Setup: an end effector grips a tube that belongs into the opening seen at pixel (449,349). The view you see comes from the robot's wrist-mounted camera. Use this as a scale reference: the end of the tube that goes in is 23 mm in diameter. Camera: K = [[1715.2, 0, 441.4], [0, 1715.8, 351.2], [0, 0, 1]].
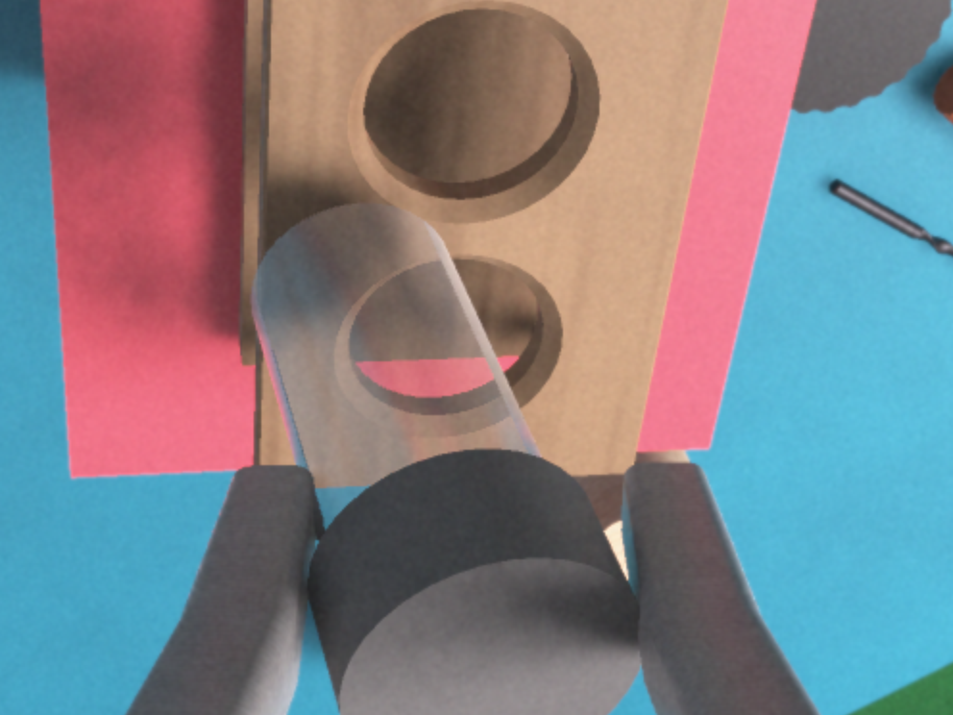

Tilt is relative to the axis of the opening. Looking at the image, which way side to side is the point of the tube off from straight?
Left

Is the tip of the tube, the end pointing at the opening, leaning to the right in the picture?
No

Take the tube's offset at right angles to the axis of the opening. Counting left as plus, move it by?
-9 mm

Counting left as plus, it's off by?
9 mm

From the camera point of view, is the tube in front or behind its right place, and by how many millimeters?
In front, 18 mm

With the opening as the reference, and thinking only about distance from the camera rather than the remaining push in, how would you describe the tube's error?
Closer to the camera than the target

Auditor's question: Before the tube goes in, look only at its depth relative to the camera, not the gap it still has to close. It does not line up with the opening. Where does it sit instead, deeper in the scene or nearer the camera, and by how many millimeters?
Nearer the camera, 18 mm
